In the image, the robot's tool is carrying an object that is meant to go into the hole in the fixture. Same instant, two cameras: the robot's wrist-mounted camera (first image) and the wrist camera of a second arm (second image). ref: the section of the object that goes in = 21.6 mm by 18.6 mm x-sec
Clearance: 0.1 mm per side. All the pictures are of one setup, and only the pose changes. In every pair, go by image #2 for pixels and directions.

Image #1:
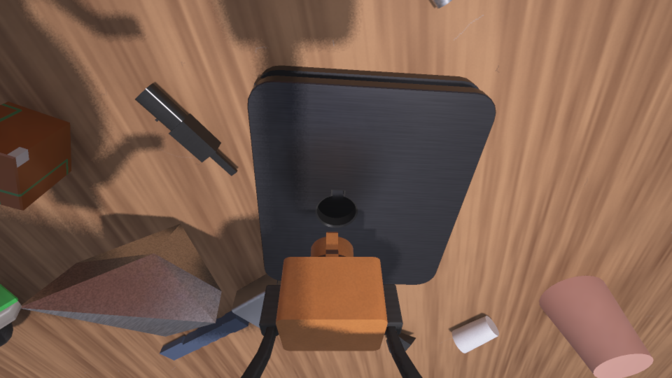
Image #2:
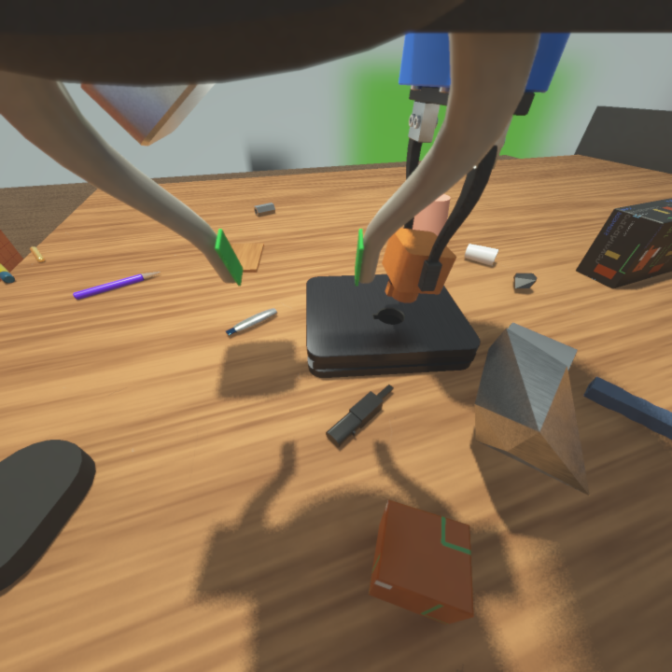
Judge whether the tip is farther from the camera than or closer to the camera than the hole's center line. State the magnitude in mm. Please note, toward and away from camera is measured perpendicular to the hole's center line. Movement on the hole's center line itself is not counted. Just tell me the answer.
closer, 0.1 mm

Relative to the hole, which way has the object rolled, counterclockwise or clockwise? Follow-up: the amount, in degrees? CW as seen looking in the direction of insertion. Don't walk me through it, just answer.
counterclockwise, 3.2 degrees

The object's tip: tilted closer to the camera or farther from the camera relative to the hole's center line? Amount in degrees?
closer, 2.9 degrees
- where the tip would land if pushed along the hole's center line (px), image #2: x=398, y=317

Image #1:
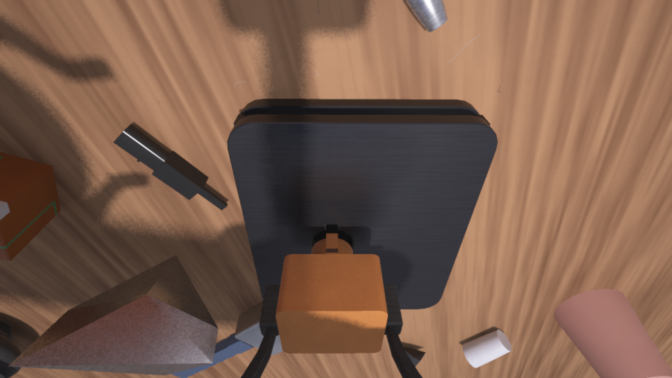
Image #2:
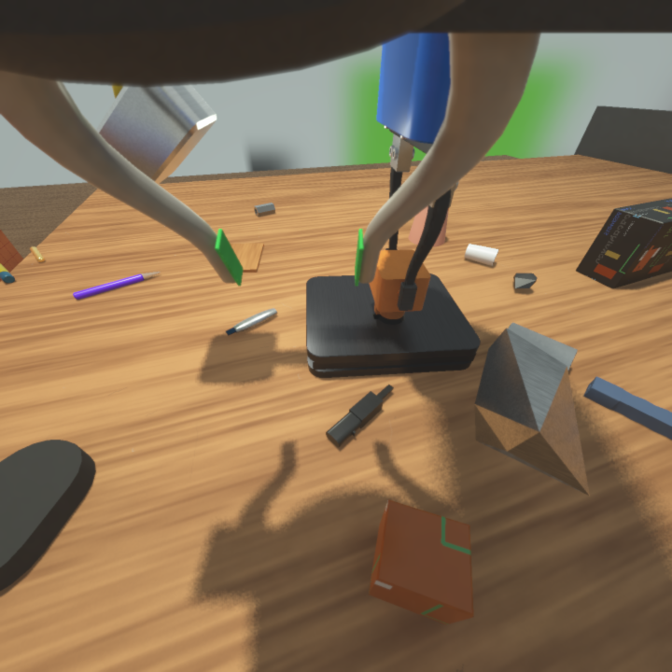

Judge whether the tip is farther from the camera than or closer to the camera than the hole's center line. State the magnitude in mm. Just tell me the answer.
0.0 mm

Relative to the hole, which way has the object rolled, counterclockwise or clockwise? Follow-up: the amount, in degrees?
0.0 degrees

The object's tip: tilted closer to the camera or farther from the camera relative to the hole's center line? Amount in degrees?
farther, 0.2 degrees
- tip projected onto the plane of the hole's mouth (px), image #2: x=390, y=315

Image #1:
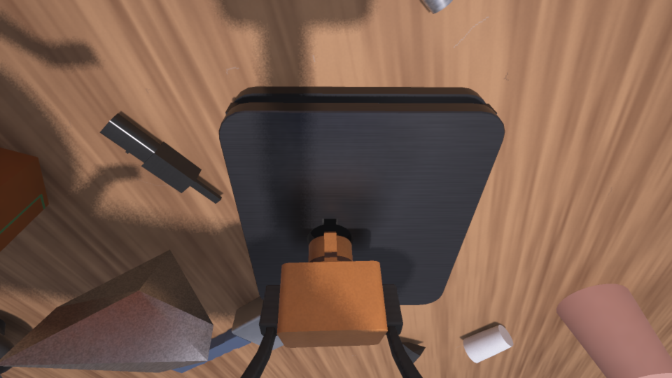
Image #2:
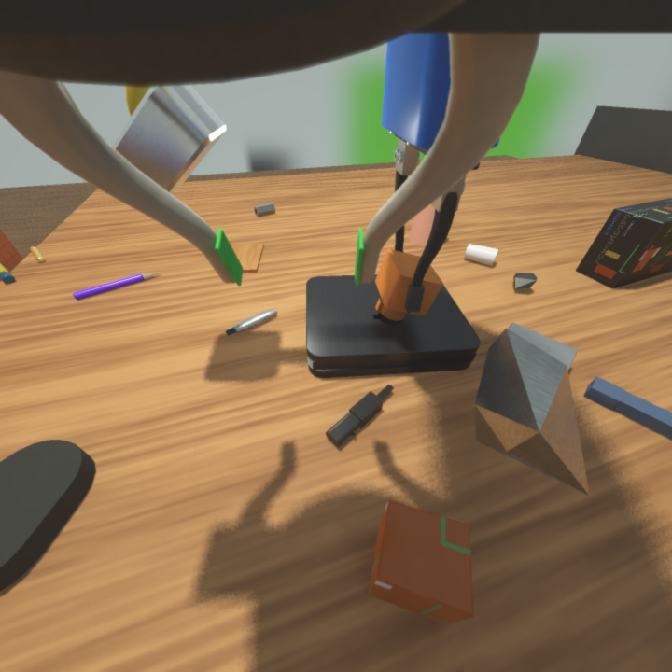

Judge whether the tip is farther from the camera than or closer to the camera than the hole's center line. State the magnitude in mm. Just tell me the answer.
0.0 mm

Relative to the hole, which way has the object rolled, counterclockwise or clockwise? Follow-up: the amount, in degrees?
0.0 degrees

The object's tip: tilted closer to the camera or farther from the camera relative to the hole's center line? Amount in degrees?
closer, 6.1 degrees
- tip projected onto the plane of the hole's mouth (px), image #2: x=390, y=315

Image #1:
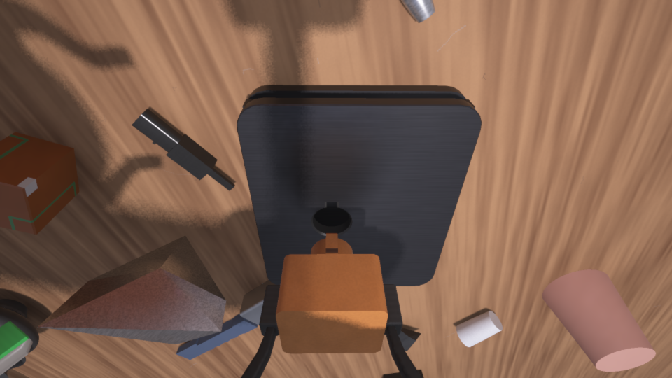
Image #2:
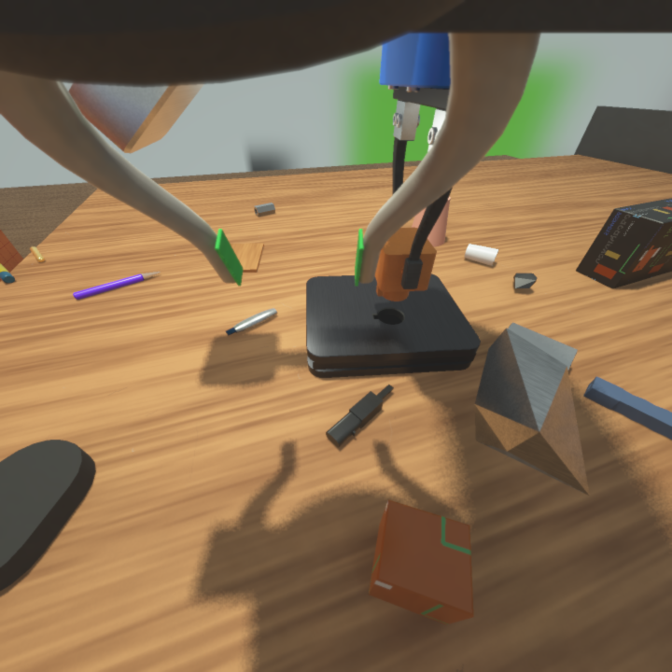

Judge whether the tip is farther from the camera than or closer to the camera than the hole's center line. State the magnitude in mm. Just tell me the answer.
0.0 mm

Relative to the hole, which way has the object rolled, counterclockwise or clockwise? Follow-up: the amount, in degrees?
0.0 degrees

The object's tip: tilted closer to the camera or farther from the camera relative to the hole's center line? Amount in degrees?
0.0 degrees
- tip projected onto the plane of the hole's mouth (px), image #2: x=390, y=315
